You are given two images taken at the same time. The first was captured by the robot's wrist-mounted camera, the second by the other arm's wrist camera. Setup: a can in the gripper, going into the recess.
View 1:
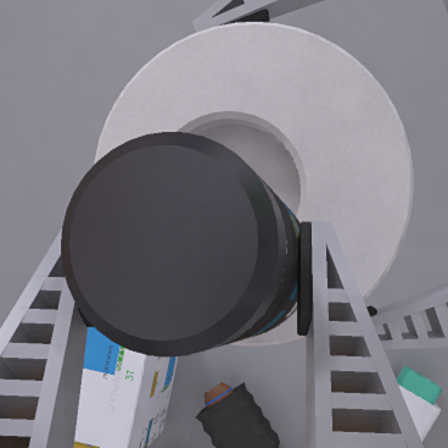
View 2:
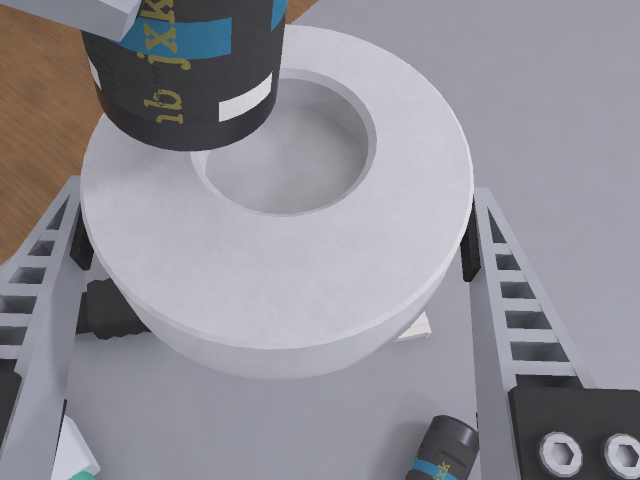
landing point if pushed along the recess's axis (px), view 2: [198, 126]
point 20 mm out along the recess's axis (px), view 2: [278, 41]
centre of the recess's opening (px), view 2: [283, 136]
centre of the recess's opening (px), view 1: [228, 190]
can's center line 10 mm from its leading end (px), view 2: [186, 39]

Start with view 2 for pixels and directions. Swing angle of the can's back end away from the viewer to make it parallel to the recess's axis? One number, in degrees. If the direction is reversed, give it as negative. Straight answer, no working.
-1
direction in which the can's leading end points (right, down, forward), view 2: [-0.14, 0.52, 0.84]
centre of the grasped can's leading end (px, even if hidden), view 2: [189, 92]

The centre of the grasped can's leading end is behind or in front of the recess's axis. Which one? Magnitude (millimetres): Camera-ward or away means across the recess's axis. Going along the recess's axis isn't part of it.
4.4 mm behind
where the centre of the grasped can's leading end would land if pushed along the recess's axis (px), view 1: [245, 262]

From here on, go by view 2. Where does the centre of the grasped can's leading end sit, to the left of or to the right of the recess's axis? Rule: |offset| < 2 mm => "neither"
left
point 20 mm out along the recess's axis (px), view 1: [213, 183]
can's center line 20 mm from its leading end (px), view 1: [217, 257]
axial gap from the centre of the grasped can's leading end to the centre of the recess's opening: 8.0 mm
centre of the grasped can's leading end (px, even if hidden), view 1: [241, 264]
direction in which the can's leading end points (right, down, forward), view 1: [0.16, 0.04, 0.99]

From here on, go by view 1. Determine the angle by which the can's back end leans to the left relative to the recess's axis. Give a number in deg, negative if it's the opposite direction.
5

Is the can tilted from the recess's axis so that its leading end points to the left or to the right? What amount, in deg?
5 degrees right

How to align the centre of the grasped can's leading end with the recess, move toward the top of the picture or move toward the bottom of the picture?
up

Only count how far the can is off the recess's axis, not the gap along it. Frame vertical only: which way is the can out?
Toward the bottom
